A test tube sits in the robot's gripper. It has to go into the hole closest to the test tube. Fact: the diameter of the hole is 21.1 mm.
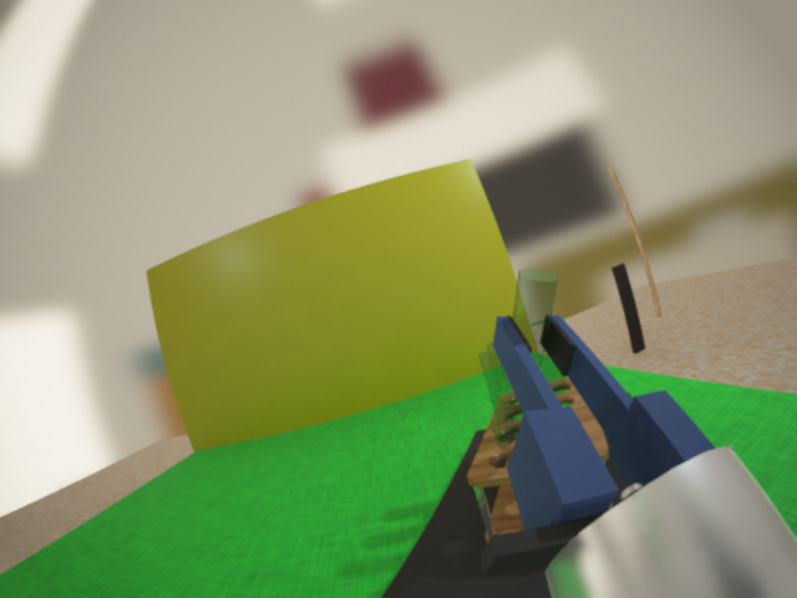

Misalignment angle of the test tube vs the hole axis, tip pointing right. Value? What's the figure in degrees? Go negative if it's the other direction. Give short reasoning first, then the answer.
Tip at (502, 446)
50 mm back along its center line: (518, 383)
If it were straight, that would be at (481, 372)
The difference has a component of 31.3 px right
At about 1.8 px/mm, that's 31.3 / 1.8 = 17.4 mm
Its tail end leans asin(17.4 / 50) = 20° that way, so its tip points left
So: -20

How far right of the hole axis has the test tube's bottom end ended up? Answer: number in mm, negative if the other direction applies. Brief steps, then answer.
Tip at (502, 446), hole at (508, 457)
Gap along the axis ≈ 4.4 mm
Pushed straight in, it lands at (503, 452)
Its miss has a component of 3.3 px left
Scale that way ≈ 1.65 px/mm
Offset = 3.3 / 1.65 = 2.0 mm
So: -2.0

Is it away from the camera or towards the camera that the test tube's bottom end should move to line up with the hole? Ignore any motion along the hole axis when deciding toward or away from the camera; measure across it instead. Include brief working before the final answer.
Tip at (502, 446), hole at (508, 457)
Gap along the axis ≈ 4.4 mm
Pushed straight in, it lands at (503, 452)
Its miss has a component of 5.6 px away from the camera
Scale that way ≈ 0.74 px/mm
Offset = 5.6 / 0.74 = 7.6 mm
So: towards

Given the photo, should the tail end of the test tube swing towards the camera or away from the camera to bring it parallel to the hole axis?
away

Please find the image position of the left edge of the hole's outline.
(491, 462)

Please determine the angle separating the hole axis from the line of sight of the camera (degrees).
62°

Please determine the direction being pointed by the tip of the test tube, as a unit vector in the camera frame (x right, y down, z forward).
[0.01, 0.92, 0.39]

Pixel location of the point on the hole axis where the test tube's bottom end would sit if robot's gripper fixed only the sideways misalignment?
(506, 451)

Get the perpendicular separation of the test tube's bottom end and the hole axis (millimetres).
7.8 mm
